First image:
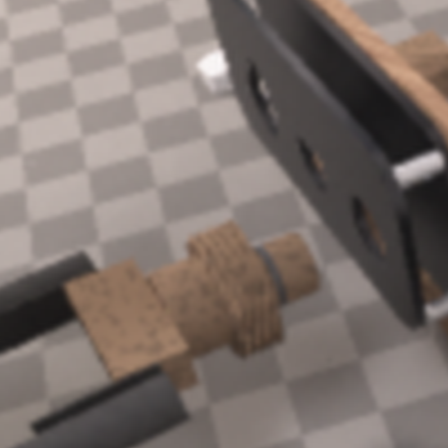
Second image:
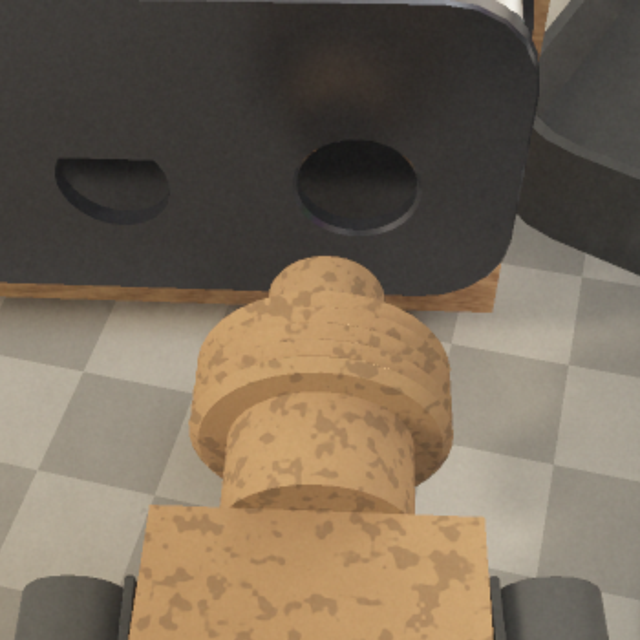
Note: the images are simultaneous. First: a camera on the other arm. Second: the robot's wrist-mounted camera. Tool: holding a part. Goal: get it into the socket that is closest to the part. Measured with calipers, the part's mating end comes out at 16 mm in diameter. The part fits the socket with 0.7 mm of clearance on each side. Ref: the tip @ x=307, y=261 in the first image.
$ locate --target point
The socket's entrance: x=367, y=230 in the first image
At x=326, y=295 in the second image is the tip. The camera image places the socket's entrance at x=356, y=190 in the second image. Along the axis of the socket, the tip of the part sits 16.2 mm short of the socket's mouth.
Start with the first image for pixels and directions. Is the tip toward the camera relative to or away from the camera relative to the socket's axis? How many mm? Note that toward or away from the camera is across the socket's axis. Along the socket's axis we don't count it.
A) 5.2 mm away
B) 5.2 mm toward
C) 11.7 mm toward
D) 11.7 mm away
A
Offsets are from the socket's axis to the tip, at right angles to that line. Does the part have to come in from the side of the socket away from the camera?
Yes
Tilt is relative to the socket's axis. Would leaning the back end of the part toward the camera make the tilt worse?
Yes
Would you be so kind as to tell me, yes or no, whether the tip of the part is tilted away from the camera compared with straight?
Yes
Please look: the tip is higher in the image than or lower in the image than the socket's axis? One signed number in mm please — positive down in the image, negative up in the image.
1.1
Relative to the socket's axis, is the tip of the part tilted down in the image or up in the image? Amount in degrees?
down, 1 degree
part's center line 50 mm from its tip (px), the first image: x=118, y=338
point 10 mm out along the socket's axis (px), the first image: x=331, y=246
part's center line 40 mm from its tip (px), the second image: x=315, y=552
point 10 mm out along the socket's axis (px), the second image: x=353, y=242
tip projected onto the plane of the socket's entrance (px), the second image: x=333, y=210
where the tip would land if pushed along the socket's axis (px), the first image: x=365, y=236
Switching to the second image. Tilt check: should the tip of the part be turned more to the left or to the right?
right
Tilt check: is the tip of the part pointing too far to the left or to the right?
left
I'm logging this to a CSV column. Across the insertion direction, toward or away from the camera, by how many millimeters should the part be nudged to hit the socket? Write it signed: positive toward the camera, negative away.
4.3
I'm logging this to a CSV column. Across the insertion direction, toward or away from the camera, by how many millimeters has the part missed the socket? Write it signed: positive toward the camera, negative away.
-4.3
